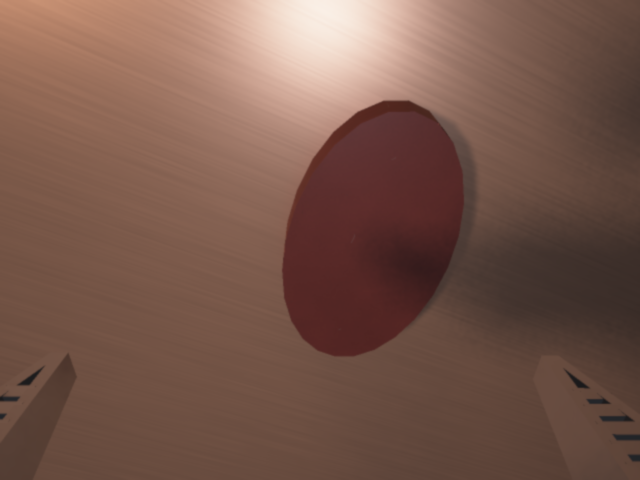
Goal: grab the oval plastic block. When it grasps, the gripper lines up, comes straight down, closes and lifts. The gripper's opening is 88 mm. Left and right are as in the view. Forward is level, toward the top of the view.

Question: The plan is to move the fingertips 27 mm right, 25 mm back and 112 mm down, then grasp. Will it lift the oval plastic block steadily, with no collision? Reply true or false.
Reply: true

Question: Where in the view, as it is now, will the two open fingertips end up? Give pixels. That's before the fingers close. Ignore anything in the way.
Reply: (268, 203) and (480, 205)
